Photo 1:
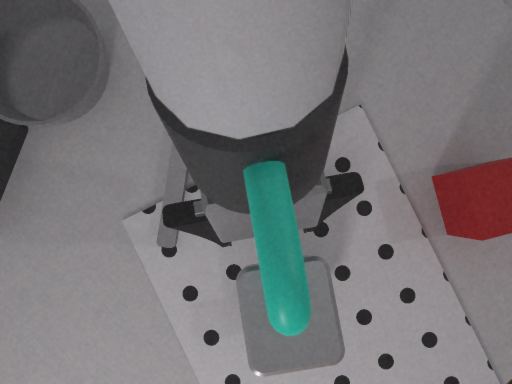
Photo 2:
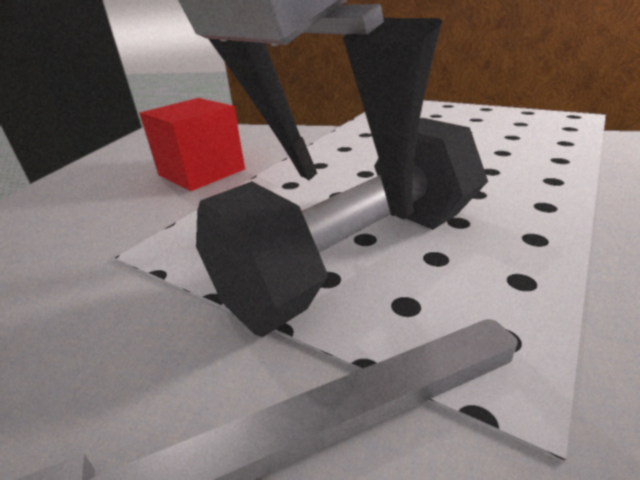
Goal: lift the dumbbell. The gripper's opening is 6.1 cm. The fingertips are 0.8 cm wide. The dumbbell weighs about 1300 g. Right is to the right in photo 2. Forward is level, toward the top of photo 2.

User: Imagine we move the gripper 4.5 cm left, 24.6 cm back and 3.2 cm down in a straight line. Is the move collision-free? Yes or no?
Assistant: No
